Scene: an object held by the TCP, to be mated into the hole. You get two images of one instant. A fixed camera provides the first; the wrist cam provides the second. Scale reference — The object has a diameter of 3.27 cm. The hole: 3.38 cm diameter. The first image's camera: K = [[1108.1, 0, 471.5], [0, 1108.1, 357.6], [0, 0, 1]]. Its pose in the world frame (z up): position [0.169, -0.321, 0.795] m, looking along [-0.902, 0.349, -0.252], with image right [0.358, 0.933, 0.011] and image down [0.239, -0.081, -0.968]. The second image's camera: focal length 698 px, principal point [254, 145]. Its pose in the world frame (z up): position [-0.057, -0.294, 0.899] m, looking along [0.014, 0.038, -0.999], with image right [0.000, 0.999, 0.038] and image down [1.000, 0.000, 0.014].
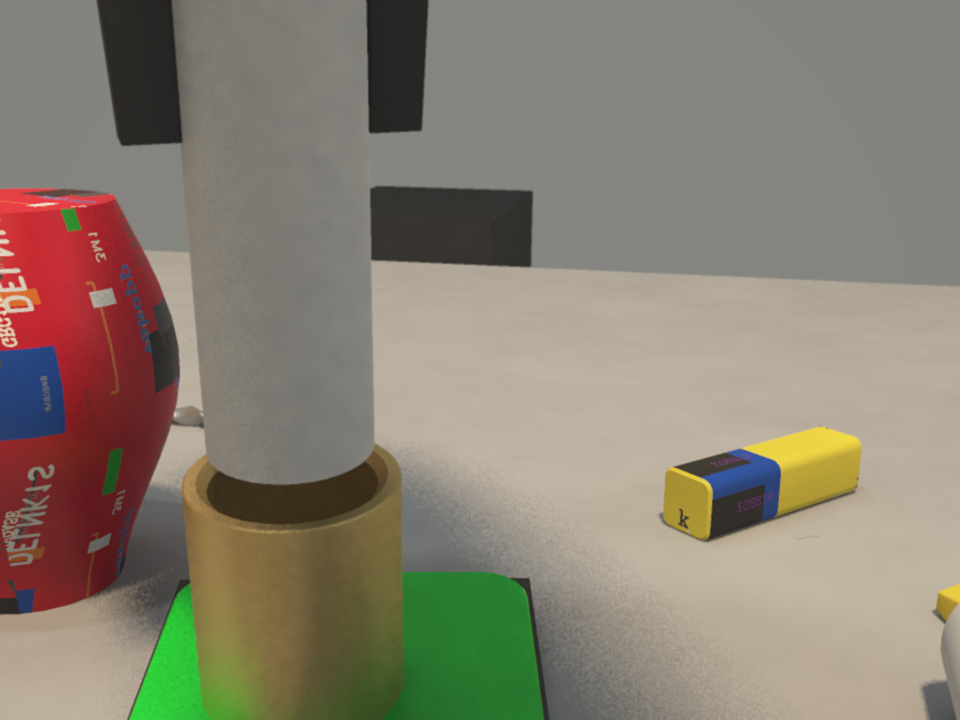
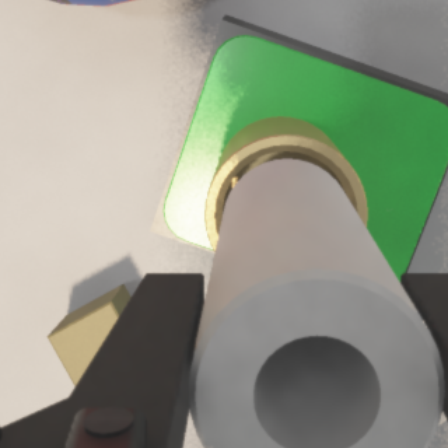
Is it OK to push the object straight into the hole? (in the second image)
Yes. It's lined up and straight, so guide it straight in.
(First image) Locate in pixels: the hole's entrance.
[292, 475]
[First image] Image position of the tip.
[291, 444]
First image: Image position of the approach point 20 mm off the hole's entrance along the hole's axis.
[288, 382]
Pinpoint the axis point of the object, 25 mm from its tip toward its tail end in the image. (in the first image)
[285, 325]
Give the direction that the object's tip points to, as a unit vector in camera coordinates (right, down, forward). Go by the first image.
[-0.02, 0.93, 0.37]
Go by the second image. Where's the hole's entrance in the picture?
[286, 215]
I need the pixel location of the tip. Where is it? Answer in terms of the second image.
[287, 222]
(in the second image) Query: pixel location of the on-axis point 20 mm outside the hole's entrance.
[289, 235]
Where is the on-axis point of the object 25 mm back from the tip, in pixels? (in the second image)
[291, 250]
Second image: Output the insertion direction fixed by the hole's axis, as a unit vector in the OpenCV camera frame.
[0.01, -0.14, 0.99]
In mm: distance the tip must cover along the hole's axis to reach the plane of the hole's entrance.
6.9 mm
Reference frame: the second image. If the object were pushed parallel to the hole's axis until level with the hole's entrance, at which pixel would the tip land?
[286, 216]
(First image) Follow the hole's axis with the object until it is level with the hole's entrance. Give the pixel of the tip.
[292, 475]
